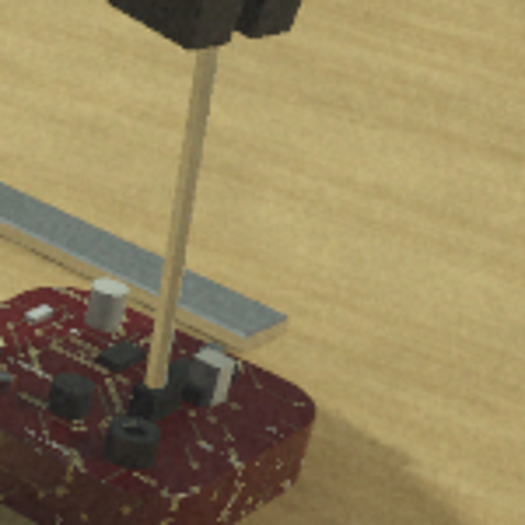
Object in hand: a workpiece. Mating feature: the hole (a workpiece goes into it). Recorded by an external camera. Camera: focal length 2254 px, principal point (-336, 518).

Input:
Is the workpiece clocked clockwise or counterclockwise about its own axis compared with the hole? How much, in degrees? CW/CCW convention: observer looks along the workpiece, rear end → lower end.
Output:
Can't tell exactly from this view: probably between 27° clockwise and 48° counterclockwise. A closer look or another angle would help.
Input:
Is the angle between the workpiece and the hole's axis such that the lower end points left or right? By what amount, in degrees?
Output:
right, 4°
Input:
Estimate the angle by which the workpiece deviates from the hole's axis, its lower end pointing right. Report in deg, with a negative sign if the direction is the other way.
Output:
4
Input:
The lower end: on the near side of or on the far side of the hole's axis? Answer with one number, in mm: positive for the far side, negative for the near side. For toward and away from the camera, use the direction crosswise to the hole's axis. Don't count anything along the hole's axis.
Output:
-0.8
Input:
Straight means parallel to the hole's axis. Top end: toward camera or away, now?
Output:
toward
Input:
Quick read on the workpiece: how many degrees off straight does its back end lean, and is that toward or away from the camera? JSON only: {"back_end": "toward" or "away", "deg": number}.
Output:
{"back_end": "toward", "deg": 3}
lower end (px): (154, 385)
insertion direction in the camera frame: [-0.10, 0.84, 0.53]
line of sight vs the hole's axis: 62°
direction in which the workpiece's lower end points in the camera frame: [-0.01, 0.82, 0.57]
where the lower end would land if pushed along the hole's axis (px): (142, 433)
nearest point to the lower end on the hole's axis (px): (147, 381)
